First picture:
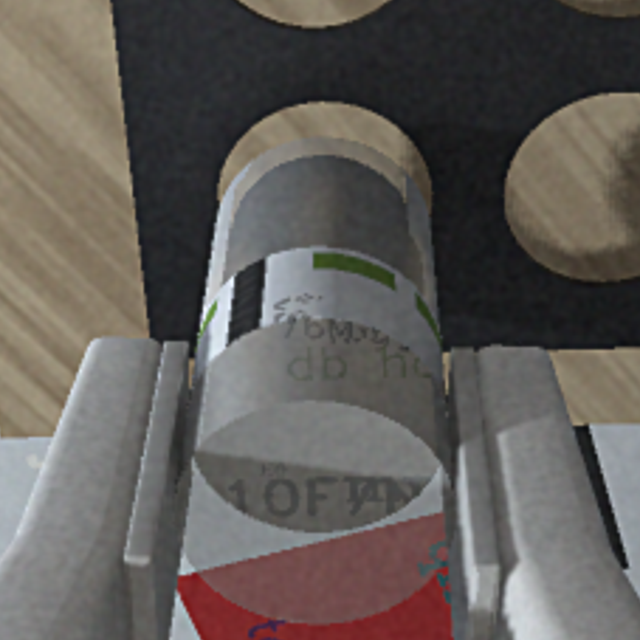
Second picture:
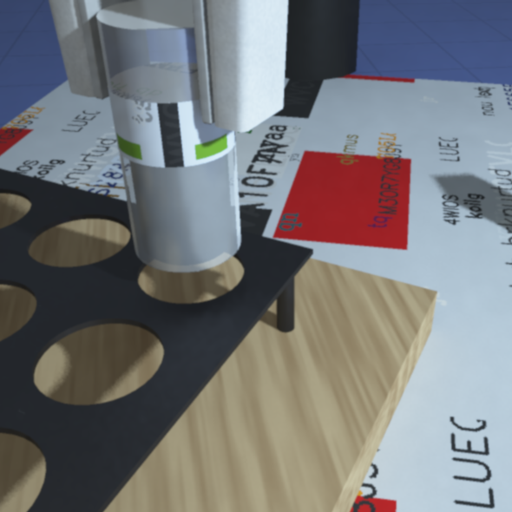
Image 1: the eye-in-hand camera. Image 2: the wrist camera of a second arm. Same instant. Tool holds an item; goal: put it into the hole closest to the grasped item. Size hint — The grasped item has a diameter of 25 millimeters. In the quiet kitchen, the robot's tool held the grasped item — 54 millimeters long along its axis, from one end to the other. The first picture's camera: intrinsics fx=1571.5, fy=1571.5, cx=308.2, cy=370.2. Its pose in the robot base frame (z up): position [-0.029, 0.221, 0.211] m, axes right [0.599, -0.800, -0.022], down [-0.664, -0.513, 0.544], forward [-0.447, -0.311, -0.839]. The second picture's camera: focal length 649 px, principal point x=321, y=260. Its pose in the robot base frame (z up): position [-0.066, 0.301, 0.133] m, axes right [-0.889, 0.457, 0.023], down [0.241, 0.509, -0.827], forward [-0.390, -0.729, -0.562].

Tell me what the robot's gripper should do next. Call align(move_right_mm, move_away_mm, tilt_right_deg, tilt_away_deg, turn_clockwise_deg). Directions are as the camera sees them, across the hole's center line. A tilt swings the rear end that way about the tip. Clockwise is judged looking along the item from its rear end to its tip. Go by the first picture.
align(0.1, 0.0, 0, 0, 0)

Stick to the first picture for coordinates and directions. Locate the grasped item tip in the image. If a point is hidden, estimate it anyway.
x=323, y=231

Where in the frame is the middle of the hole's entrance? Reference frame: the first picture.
x=325, y=202

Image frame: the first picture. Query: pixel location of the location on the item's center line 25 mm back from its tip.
x=319, y=344

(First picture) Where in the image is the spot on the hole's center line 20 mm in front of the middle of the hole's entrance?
x=322, y=284

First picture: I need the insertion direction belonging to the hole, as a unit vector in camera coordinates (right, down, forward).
[0.02, -0.54, 0.84]

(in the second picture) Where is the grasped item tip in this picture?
x=188, y=245

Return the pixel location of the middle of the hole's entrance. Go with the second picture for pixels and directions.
x=191, y=271

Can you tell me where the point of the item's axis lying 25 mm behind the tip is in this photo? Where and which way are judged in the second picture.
x=178, y=150

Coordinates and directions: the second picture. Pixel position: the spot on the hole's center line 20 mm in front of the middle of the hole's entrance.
x=183, y=200

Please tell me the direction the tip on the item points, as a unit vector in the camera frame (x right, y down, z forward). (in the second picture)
[-0.02, 0.83, 0.56]

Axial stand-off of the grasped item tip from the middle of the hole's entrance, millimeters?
7.5 mm

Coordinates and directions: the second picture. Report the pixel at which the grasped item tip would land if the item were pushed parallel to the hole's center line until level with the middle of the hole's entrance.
x=191, y=271

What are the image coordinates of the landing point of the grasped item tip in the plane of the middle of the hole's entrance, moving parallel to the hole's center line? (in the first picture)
x=324, y=202

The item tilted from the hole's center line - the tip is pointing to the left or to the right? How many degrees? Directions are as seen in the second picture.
0.0°
